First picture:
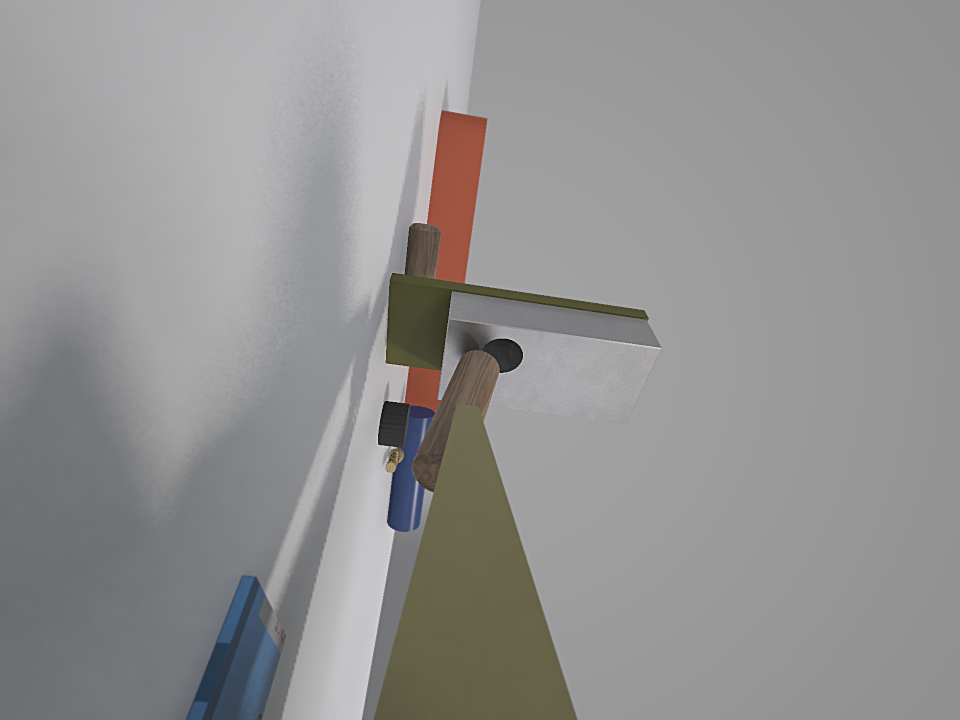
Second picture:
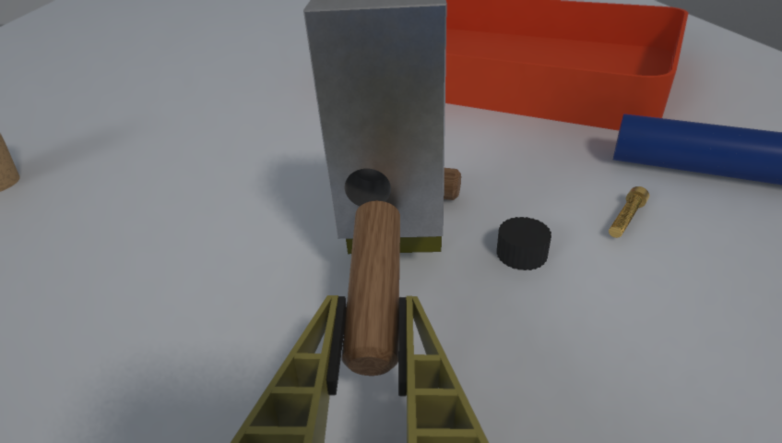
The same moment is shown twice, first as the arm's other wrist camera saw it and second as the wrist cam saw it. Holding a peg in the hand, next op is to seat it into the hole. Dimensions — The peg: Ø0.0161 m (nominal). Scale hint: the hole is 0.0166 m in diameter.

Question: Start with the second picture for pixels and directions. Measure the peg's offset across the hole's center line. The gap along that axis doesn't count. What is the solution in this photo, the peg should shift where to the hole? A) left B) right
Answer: A
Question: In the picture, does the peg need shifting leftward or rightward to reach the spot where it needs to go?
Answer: It needs shifting leftward.
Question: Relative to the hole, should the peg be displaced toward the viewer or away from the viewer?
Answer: Toward the viewer
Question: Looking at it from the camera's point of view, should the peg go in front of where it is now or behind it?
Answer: front
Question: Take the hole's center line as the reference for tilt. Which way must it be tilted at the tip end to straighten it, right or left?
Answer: right
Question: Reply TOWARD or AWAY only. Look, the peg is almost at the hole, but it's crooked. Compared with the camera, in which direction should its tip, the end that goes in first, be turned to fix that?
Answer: AWAY
